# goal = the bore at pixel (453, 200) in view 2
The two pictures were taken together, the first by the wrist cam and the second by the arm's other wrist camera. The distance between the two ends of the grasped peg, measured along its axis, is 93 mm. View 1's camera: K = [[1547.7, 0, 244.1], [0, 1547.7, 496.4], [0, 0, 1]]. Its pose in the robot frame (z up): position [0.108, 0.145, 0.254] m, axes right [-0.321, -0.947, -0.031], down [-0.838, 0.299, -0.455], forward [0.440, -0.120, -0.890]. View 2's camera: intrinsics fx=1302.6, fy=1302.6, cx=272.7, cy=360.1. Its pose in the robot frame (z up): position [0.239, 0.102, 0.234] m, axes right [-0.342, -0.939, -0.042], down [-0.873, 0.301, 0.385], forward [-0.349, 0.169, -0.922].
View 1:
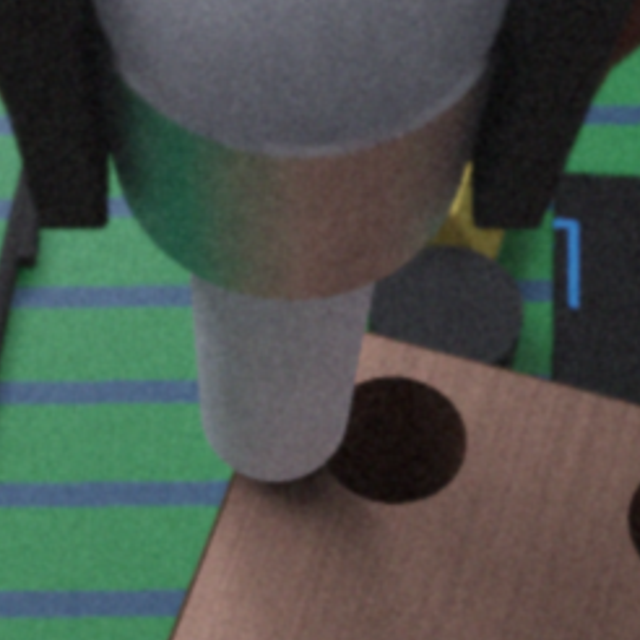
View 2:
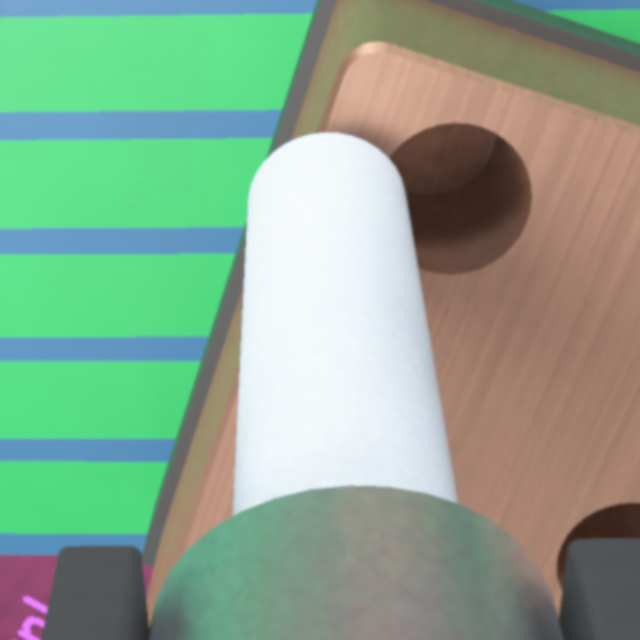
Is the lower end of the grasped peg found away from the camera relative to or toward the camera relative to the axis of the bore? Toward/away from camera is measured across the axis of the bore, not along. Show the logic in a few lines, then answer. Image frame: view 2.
View 2: leading end at [326, 202], bore at [453, 200]
View 1: leading end at [274, 413], bore at [393, 438]
Let g be the gap along the axis, d the offset away from view 2's camera, and s the offset to the right in view 2
s ≈ -14.6 mm
In view 2 it looks -4.3 mm out along the axis: 0.28 g + 0.95 d + 0.16 s = -4.3
In view 1 it looks 1.6 mm out along the axis: 0.49 g - 0.83 d + 0.25 s = 1.6
Solving: g = 4.8 mm, d = -3.5 mm
=> Toward
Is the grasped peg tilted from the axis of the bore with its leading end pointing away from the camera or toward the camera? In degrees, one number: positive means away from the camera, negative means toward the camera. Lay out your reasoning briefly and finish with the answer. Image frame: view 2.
If it were straight, the grasped peg would be seen about 16° from end-on
It's seen about 27° from end-on
Its tail end leans 27 - 16 = 11° away from the camera, so its leading end points toward the camera
=> -11
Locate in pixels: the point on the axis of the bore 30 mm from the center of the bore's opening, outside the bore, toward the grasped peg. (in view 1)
[408, 304]
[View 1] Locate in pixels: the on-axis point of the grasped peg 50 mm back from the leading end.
[283, 238]
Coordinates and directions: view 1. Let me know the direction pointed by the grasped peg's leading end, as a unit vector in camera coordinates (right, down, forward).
[0.00, 0.27, 0.96]
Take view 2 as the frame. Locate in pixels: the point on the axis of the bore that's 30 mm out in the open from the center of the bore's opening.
[479, 283]
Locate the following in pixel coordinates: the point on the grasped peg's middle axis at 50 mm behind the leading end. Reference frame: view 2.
[342, 473]
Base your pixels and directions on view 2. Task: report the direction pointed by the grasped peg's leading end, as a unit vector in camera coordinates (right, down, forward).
[0.01, -0.56, 0.83]
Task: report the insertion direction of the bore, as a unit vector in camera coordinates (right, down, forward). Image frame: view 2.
[0.04, -0.38, 0.92]
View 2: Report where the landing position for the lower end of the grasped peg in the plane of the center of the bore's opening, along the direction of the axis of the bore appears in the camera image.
[326, 191]
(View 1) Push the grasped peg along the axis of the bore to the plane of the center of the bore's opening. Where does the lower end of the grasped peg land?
[274, 432]
